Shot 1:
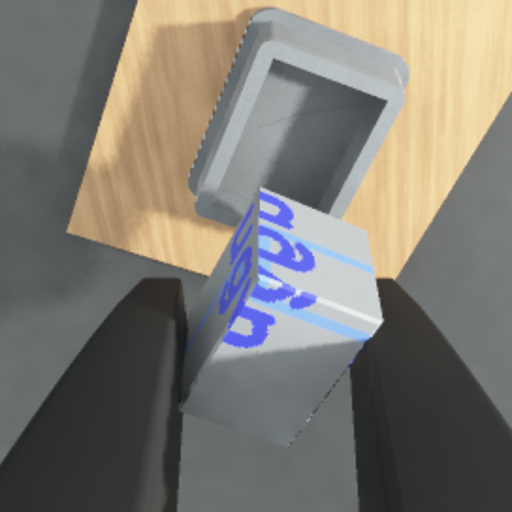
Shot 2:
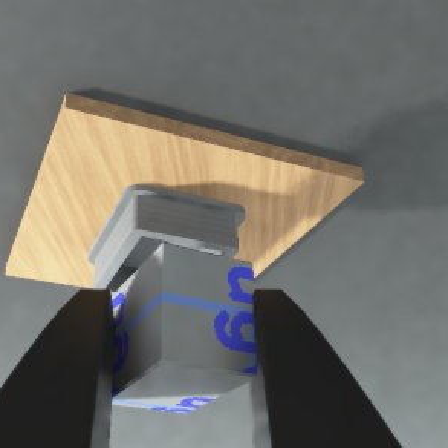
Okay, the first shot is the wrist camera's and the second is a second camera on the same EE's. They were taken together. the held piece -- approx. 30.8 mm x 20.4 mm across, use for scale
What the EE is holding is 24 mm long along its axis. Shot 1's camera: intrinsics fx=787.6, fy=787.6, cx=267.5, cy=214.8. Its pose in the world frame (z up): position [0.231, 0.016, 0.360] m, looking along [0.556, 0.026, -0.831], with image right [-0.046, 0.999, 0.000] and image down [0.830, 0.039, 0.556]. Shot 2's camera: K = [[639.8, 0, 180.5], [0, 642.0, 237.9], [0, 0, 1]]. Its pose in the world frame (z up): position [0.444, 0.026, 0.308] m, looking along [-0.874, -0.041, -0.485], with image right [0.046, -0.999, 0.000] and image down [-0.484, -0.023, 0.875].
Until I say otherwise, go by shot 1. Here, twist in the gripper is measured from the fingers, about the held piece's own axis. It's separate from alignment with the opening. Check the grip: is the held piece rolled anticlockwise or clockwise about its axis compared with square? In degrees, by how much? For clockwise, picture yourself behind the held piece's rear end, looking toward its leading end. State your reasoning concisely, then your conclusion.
Across its leading end, its midline runs from (224, 253) to (321, 290)
Square in the fingers, that would run from (219, 272) to (328, 272)
So it's rolled about 26° clockwise
Answer: 26° clockwise
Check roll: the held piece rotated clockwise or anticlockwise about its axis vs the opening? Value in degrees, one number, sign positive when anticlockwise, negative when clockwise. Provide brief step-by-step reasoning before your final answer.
Across its leading end, its midline runs from (224, 253) to (321, 290)
Matched to the opening, that would run from (223, 256) to (323, 287)
So it's rolled about 4° clockwise
Answer: -4
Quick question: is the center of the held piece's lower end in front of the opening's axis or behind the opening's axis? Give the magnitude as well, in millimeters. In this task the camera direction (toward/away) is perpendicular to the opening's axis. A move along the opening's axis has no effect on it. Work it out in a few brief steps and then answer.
Shot 1: leading end at (273, 272), opening at (295, 156)
Shot 2: leading end at (176, 281), opening at (161, 272)
Let g be the gap along the axis, d the offset away from shot 1's camera, and s the offset to the right in shot 1
s ≈ -4.5 mm
In shot 1 it looks 20.5 mm out along the axis: 0.49 g + 0.87 d + 0.03 s = 20.5
In shot 2 it looks 1.9 mm out along the axis: 0.9 g - 0.44 d + 0.03 s = 1.9
Solving: g = 10.9 mm, d = 17.6 mm
Answer: 17.6 mm behind
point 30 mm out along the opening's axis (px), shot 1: (301, 257)
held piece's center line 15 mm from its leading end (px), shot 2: (175, 346)
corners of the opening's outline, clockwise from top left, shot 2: (141, 236), (225, 252), (177, 301), (104, 289)
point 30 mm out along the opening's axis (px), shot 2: (159, 390)
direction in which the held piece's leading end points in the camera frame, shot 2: [0.00, -0.87, 0.48]
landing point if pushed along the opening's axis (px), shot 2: (176, 237)
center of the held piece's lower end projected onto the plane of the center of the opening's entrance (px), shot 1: (273, 237)
